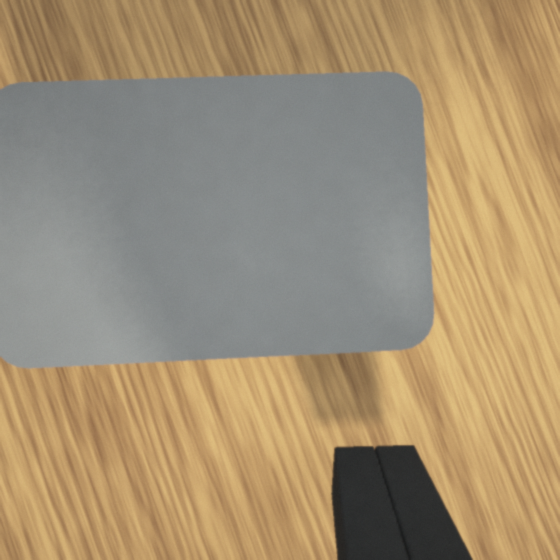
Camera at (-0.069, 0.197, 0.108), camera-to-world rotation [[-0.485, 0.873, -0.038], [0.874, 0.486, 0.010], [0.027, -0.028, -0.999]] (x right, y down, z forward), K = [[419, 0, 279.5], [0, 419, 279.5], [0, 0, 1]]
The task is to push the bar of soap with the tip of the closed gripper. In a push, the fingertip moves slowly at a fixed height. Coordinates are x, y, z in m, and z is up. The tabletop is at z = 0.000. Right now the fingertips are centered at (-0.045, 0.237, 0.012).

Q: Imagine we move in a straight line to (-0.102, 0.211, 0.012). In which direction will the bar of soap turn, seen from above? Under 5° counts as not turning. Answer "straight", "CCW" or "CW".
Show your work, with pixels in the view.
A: The push goes from (371, 471) to (390, 197).
In the view, it goes mostly up.
The center of mass is at (219, 226).
The push's line passes right of the center of mass.
Pushing up, right of the center of mass, turns it counterclockwise.
Answer: CCW
